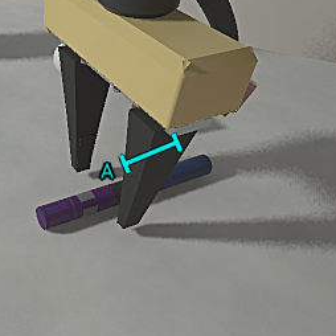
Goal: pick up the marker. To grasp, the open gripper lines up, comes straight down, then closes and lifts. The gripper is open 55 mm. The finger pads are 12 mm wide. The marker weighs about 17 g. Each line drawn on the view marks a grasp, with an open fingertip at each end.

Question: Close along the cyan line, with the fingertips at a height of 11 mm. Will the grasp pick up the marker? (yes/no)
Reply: no
